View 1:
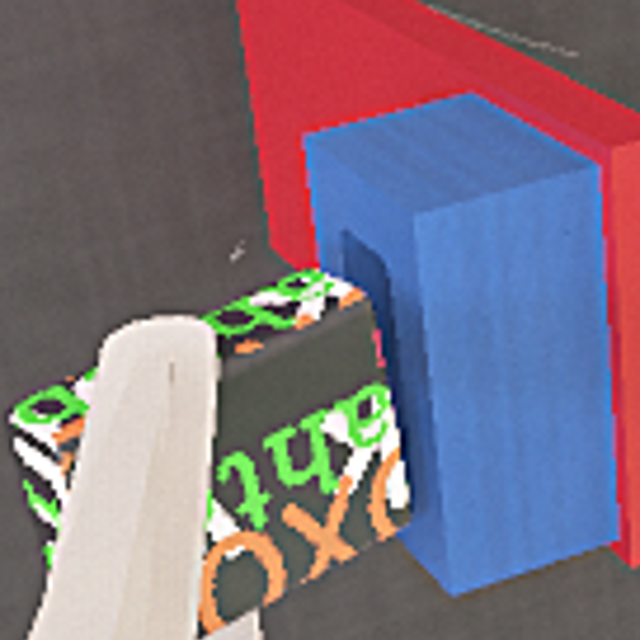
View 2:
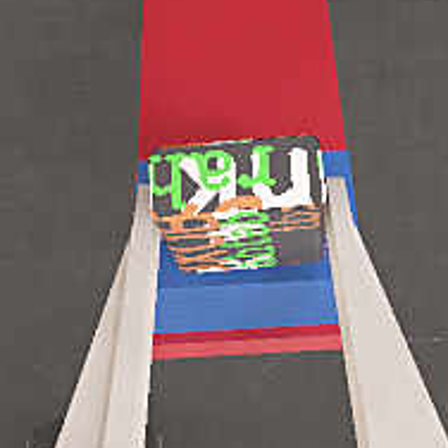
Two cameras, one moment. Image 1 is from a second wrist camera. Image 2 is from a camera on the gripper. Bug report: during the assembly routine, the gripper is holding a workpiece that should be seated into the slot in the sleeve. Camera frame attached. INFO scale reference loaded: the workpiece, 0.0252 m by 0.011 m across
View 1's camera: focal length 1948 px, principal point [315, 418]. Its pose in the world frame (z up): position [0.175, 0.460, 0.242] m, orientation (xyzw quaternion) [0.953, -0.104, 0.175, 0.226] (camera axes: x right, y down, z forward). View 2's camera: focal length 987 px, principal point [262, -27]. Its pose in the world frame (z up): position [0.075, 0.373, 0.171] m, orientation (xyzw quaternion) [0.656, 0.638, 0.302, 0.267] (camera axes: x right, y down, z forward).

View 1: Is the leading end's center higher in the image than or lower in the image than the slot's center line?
lower
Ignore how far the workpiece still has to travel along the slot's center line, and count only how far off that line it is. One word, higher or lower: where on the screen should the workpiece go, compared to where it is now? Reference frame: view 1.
higher
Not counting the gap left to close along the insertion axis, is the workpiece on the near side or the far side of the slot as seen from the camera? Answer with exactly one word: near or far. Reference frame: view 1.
near
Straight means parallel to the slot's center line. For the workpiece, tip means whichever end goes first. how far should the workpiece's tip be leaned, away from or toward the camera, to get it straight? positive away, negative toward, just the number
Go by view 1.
-9.3°
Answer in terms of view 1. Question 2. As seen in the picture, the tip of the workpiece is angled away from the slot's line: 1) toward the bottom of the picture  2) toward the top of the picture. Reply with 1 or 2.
2
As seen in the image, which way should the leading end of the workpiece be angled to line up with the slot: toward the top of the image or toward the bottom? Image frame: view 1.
bottom
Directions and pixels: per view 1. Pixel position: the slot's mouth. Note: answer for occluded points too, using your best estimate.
[376, 364]
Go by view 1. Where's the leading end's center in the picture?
[361, 396]
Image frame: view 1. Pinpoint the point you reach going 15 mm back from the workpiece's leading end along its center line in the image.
[229, 463]
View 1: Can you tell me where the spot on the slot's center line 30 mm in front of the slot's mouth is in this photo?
[83, 450]
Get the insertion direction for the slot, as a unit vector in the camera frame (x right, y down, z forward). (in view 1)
[0.92, -0.28, 0.29]
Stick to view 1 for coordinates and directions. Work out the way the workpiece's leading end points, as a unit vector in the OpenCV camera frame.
[0.80, -0.41, 0.43]
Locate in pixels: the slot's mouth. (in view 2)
[246, 216]
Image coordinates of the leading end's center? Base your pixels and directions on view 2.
[250, 236]
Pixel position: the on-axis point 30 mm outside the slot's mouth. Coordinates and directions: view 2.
[244, 122]
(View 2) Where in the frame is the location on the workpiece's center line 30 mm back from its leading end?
[237, 181]
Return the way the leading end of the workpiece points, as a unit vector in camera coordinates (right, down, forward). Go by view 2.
[0.05, 0.50, 0.87]
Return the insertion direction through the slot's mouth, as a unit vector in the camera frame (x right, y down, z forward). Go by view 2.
[0.00, 0.68, 0.74]
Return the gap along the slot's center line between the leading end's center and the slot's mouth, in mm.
4.3 mm
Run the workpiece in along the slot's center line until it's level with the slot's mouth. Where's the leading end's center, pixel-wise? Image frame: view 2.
[250, 247]
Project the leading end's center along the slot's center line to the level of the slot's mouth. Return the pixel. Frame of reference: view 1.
[402, 384]
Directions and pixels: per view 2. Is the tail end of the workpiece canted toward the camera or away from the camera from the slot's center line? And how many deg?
toward, 12.6 degrees
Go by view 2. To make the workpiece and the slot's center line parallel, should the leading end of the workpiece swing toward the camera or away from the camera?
toward
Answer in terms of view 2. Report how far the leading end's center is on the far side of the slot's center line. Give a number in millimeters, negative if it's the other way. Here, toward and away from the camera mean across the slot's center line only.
-6.1
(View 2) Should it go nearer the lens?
No
